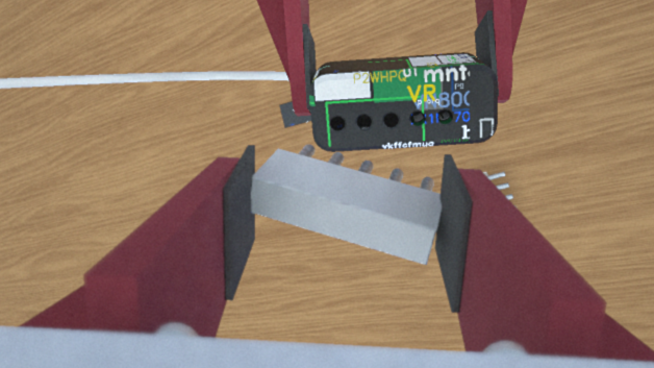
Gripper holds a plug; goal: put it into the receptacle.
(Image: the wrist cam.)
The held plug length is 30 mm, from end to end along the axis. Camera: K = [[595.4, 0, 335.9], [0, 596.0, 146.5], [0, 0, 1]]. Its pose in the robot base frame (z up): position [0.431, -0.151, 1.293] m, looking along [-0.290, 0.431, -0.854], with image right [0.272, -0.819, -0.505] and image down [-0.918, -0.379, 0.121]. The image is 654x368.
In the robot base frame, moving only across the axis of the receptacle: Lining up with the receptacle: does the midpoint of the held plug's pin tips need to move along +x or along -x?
+x

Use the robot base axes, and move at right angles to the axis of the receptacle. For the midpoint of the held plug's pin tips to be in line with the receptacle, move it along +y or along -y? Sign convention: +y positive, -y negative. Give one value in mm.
-4.7

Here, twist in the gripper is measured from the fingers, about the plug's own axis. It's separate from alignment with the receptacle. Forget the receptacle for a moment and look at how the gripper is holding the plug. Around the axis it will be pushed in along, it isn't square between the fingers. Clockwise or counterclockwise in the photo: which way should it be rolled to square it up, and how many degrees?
counterclockwise, 8 degrees

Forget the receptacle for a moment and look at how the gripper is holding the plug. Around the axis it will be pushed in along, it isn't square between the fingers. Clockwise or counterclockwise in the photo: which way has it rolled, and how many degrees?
clockwise, 8 degrees

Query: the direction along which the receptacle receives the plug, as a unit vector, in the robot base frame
[0.00, 0.49, -0.87]

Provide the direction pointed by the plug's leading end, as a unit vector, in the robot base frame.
[0.14, 0.31, -0.94]

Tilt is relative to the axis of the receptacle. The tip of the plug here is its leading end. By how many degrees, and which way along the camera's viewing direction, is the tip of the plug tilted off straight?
3° toward the camera

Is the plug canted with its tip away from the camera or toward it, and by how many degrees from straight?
Tip toward the camera, 3°

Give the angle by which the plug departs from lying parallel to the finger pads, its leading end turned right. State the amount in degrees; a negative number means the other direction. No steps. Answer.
13

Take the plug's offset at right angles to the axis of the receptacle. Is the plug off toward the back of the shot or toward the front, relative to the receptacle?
Toward the back

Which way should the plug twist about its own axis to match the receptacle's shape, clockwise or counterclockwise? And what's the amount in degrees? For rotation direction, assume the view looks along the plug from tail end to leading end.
Counterclockwise, 15 deg

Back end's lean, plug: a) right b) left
b

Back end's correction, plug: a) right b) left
a

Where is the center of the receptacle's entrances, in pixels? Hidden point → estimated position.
(391, 120)

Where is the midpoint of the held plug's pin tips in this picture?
(367, 165)

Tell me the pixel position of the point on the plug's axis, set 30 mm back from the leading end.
(338, 220)

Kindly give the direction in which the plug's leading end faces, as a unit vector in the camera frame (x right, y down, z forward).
[0.26, -0.36, 0.89]

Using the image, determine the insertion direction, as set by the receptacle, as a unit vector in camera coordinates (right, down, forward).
[0.04, -0.29, 0.96]

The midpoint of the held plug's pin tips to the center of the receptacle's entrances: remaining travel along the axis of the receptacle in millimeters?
Hard to tell when looking along the axis: roughly 15 to 34 mm. A look from the side would settle it.

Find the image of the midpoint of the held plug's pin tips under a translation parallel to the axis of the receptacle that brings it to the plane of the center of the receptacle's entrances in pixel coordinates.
(366, 138)

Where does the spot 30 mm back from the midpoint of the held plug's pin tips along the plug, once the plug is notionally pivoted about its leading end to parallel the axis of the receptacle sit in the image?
(369, 211)

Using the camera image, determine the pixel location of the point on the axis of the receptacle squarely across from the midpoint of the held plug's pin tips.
(396, 145)
